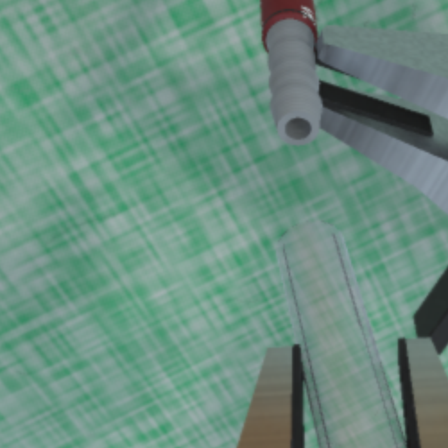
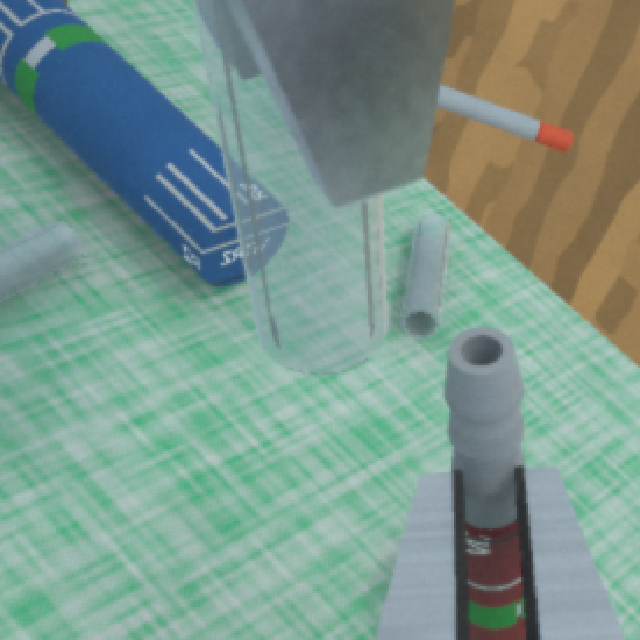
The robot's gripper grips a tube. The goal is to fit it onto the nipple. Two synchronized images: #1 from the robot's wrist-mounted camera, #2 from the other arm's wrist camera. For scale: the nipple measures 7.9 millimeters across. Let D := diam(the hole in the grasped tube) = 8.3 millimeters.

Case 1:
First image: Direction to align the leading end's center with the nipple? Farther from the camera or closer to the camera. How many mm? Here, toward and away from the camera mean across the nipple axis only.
closer, 14.3 mm
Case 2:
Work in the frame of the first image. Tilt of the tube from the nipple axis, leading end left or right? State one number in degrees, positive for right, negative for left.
-7
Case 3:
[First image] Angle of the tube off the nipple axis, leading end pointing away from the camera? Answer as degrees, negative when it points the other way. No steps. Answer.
2
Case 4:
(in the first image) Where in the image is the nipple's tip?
(298, 128)
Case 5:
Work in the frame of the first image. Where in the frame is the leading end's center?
(310, 246)
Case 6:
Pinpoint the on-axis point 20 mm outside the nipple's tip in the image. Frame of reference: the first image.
(306, 221)
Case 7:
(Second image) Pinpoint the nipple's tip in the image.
(481, 350)
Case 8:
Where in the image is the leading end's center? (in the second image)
(323, 326)
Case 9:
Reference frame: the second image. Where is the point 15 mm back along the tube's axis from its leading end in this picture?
(307, 190)
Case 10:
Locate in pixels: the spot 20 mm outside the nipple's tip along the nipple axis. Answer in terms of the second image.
(471, 176)
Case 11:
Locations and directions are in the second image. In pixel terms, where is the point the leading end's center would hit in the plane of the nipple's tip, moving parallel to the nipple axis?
(340, 407)
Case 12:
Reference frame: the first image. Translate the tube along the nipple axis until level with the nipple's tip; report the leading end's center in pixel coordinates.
(306, 201)
